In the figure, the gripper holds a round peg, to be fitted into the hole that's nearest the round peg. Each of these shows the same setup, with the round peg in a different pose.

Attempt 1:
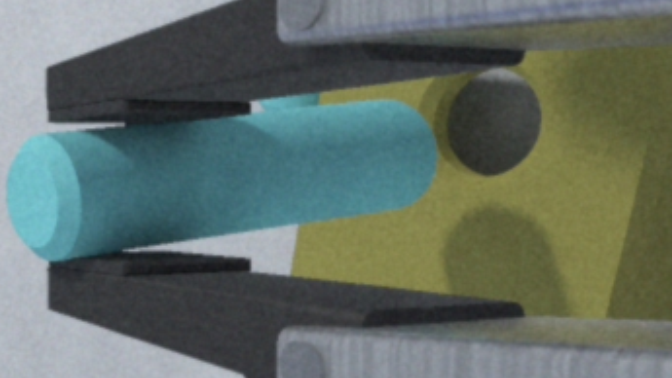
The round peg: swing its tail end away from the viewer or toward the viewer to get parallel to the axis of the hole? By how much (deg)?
away, 0.7 degrees
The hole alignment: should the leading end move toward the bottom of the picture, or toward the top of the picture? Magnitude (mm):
up, 5 mm
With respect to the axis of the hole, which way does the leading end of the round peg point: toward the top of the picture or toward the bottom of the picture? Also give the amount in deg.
up, 5.6 degrees

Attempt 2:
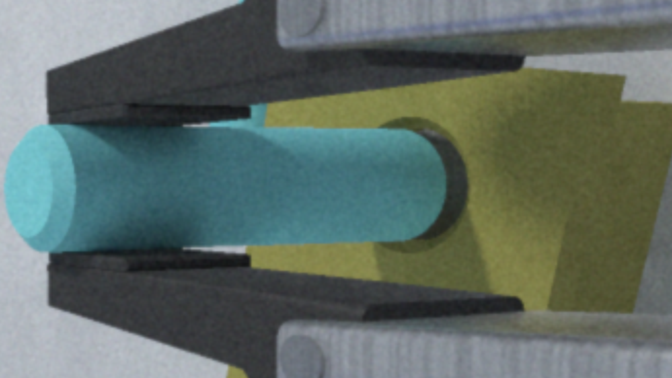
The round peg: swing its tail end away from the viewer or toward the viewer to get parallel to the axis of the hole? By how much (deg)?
0.0 degrees
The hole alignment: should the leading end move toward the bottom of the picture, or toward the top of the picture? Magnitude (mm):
0 mm
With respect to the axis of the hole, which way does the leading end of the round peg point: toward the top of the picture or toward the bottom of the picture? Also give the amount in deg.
0.0 degrees

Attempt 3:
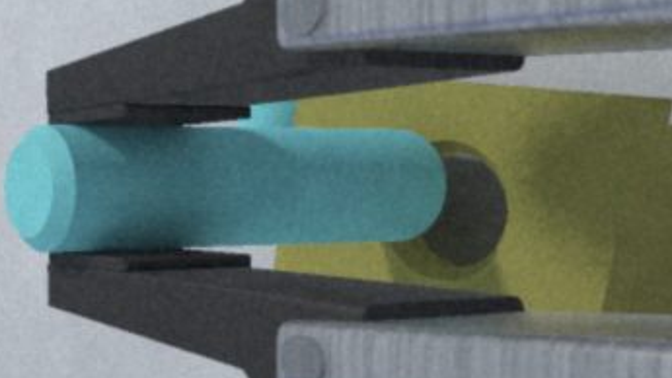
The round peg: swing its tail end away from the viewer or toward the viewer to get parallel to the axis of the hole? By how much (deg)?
0.0 degrees
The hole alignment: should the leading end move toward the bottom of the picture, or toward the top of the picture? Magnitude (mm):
down, 4 mm
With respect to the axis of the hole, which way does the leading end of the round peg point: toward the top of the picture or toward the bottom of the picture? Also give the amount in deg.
0.0 degrees

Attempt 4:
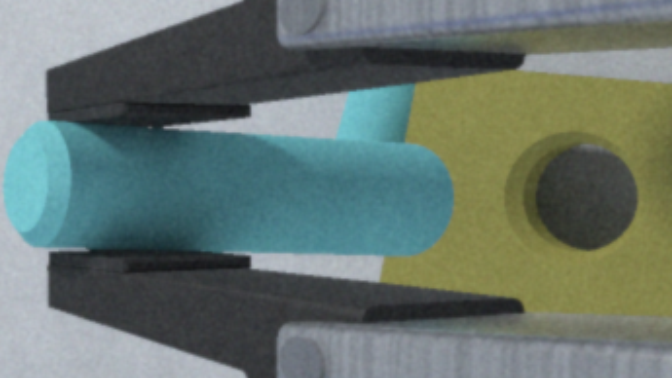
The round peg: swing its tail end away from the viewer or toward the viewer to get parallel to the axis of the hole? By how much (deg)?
toward, 1.9 degrees
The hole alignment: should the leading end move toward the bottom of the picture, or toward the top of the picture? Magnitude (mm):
0 mm
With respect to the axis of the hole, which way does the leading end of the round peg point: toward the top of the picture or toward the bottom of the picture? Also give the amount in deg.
down, 2.7 degrees
